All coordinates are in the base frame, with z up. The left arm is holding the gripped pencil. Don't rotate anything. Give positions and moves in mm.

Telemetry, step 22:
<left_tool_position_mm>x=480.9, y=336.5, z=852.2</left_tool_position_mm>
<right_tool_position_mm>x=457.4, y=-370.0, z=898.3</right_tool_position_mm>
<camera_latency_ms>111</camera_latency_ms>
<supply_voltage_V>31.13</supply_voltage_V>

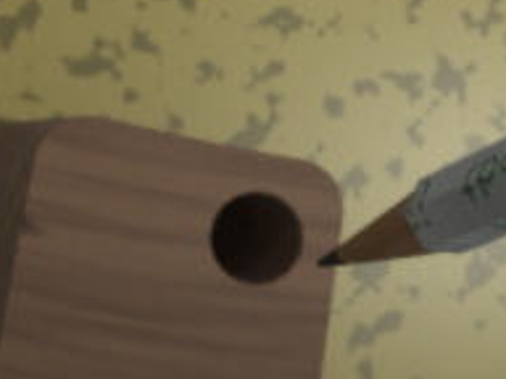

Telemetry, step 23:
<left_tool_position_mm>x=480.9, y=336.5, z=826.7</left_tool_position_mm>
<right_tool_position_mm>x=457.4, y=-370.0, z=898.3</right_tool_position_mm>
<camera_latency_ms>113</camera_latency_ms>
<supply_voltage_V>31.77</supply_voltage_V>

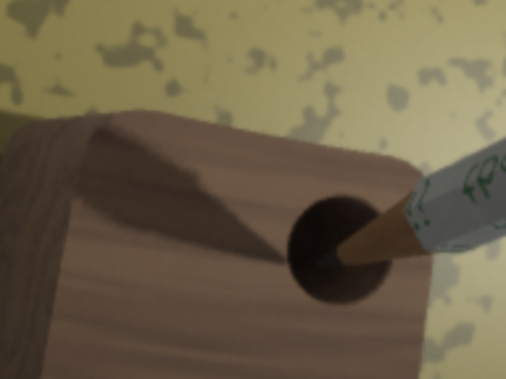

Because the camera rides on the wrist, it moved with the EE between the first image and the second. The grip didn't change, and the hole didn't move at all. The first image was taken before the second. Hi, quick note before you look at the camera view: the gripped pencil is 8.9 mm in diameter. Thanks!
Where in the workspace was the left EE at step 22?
x=480.9, y=336.5, z=852.2

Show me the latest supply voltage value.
31.77 V
